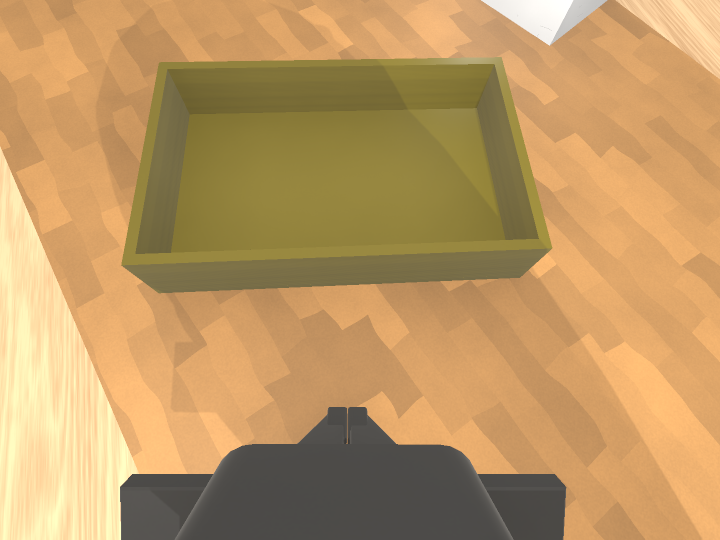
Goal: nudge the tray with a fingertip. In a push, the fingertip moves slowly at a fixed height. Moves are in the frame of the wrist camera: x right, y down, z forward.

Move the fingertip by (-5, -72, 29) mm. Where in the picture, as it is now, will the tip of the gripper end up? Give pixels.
(338, 228)

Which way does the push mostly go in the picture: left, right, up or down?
up

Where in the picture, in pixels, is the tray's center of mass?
(338, 176)

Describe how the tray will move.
It slides along with almost no turn.

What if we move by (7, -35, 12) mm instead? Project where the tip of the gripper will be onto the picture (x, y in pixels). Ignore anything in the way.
(367, 319)
